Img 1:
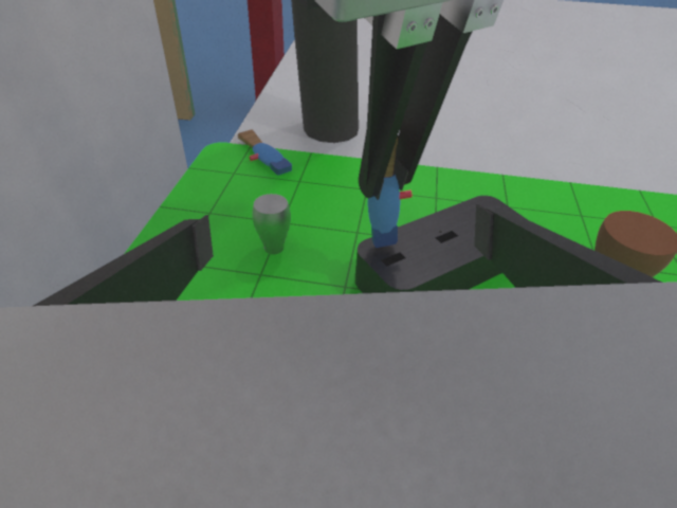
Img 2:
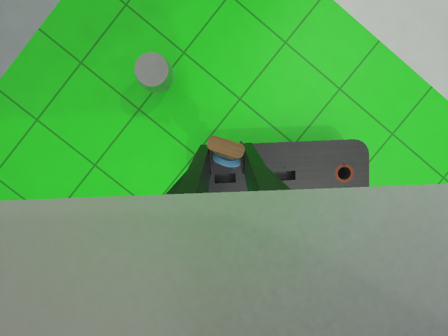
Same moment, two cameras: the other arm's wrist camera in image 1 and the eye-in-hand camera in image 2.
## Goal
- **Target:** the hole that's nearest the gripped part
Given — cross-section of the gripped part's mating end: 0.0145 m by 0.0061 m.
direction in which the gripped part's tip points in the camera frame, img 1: [0.07, 0.81, 0.59]
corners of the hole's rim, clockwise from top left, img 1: x=380, y=260, x=400, y=251, x=406, y=258, x=386, y=266

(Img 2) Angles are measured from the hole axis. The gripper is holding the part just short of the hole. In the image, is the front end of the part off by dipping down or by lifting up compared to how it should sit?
down
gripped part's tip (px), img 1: x=384, y=243
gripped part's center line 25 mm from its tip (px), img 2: x=226, y=158

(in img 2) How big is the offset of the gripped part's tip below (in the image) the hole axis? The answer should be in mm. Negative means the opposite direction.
-12

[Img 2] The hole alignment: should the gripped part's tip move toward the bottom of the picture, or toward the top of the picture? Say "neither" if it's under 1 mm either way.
down
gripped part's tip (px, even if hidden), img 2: x=226, y=162
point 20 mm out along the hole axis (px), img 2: x=225, y=181
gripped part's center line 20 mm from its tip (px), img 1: x=384, y=215
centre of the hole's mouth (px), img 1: x=393, y=259

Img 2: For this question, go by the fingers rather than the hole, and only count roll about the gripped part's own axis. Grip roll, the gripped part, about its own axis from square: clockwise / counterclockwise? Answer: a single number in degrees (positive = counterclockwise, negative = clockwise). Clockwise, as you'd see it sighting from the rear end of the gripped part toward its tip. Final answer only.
-20

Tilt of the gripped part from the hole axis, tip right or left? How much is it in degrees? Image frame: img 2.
2° right
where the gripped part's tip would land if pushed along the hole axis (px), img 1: x=384, y=247
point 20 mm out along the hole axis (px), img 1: x=397, y=233
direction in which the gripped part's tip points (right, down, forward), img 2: [0.01, 0.07, 1.00]

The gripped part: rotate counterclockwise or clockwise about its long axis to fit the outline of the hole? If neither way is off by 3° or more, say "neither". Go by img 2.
counterclockwise
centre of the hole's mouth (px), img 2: x=225, y=178
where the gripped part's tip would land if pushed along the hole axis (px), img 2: x=226, y=161
